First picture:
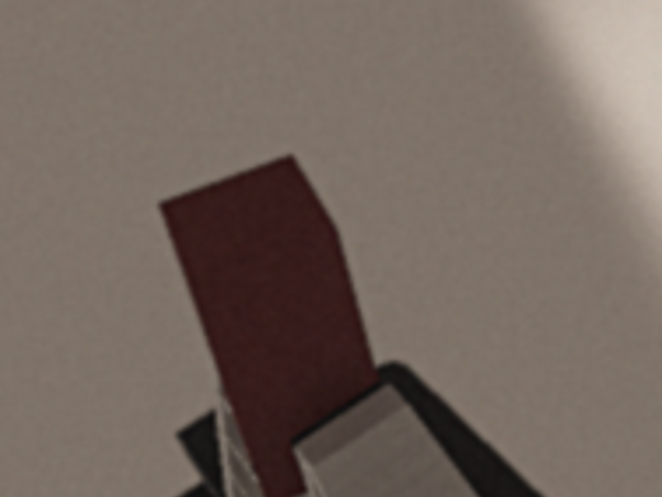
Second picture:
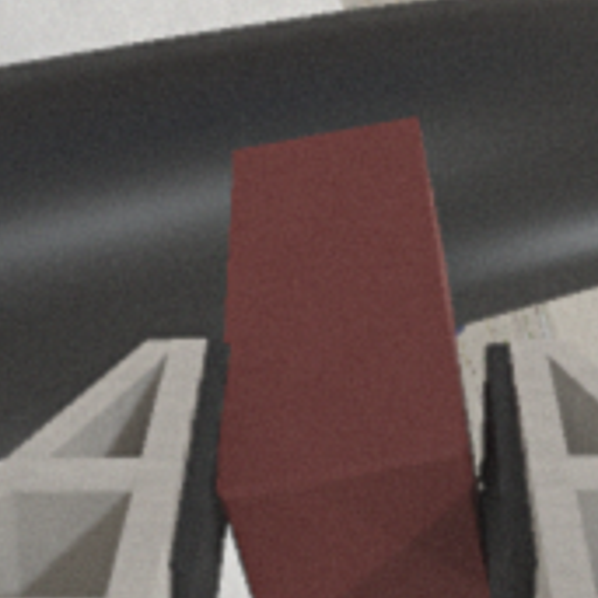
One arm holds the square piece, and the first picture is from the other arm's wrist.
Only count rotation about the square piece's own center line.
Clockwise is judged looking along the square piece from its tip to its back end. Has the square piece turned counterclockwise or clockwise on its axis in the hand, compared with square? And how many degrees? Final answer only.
Clockwise, 10°

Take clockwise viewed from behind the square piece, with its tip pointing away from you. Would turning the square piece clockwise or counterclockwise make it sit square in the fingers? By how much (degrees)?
Clockwise, 10°

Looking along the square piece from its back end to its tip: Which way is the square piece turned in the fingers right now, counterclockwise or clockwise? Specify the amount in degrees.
Counterclockwise, 10°

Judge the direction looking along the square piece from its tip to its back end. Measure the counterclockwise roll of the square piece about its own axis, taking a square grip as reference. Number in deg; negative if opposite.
-10

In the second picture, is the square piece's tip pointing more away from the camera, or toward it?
Away
